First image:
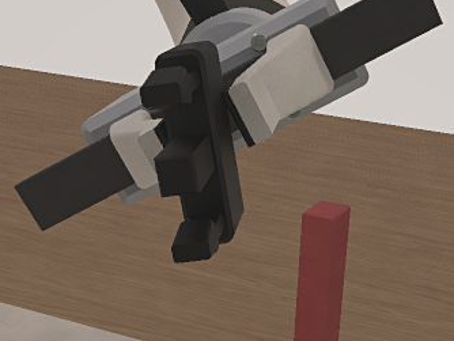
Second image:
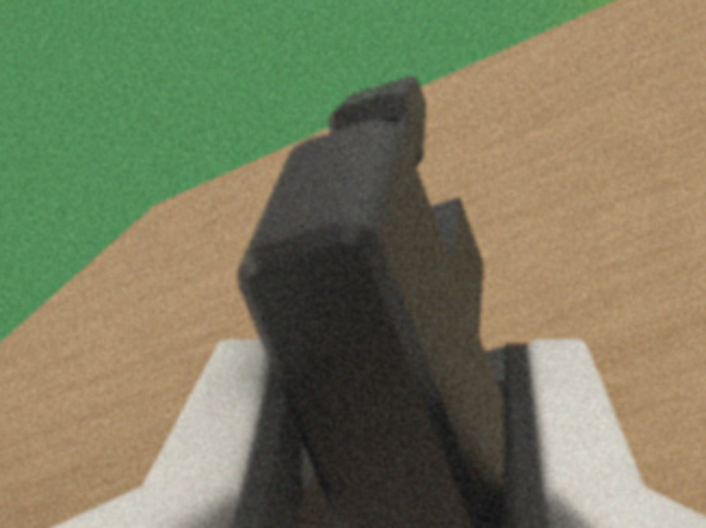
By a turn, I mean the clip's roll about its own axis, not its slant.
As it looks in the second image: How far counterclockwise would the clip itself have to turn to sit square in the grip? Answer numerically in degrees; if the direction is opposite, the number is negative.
-19
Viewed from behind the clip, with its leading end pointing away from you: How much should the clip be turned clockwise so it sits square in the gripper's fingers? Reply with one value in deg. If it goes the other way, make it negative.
+19
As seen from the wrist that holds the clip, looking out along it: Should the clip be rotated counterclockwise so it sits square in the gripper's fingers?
no
